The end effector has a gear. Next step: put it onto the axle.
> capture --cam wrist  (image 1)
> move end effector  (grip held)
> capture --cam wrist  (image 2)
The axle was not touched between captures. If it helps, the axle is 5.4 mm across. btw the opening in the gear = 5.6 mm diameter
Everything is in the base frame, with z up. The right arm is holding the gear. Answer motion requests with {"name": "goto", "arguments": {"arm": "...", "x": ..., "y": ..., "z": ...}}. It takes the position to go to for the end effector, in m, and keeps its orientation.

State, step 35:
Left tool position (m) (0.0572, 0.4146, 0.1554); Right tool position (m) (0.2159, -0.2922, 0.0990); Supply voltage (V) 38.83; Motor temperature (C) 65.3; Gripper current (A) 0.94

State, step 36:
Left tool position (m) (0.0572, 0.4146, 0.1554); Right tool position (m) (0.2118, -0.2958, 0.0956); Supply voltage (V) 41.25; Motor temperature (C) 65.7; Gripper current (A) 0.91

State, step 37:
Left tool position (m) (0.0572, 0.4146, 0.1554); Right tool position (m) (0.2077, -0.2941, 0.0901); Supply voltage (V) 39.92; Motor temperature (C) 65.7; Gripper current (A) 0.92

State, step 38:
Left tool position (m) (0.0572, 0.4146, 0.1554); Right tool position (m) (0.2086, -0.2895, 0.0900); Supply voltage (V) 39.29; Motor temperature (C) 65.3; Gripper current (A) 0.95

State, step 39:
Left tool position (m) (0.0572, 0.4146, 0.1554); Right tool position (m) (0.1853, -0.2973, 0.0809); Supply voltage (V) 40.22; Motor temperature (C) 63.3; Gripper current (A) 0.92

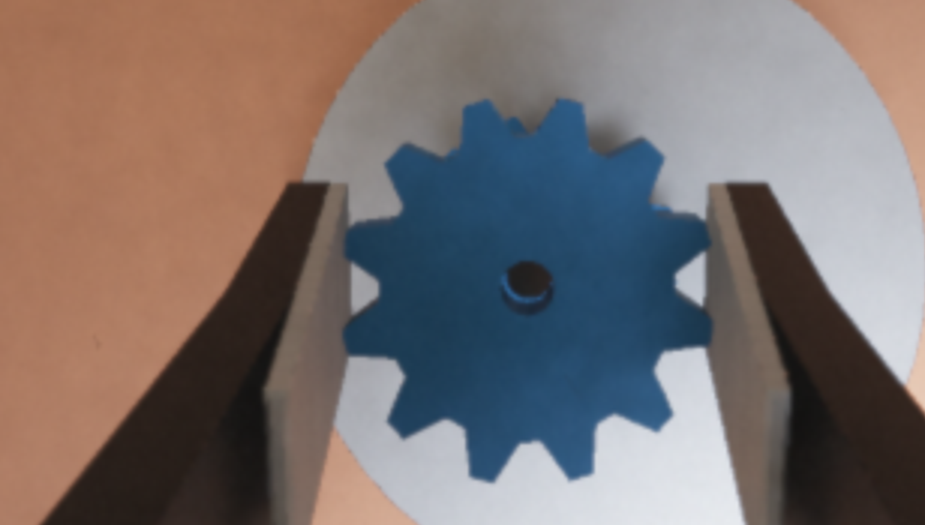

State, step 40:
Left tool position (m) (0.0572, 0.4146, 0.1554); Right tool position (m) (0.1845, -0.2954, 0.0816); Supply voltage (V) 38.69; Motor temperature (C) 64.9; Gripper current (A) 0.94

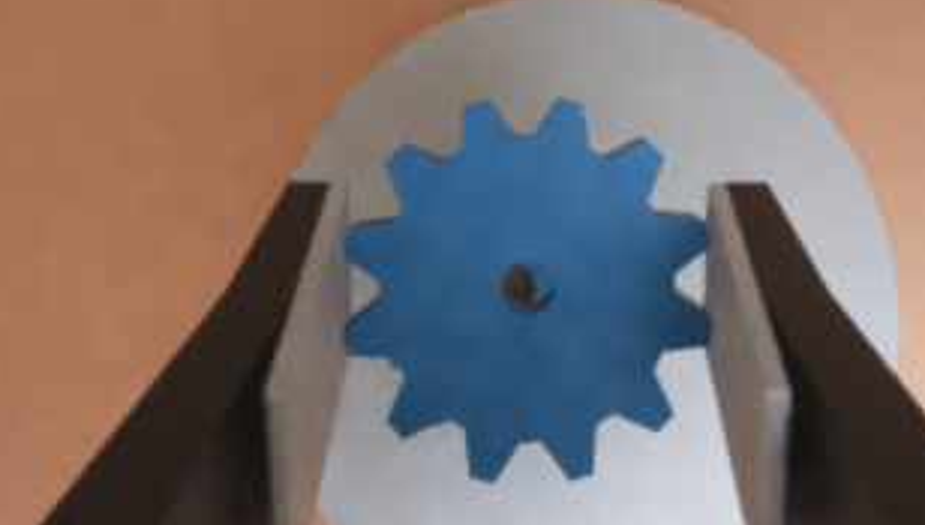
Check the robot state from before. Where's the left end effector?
(0.0572, 0.4146, 0.1554)
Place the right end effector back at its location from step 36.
{"name": "goto", "arguments": {"arm": "right", "x": 0.2118, "y": -0.2958, "z": 0.0956}}
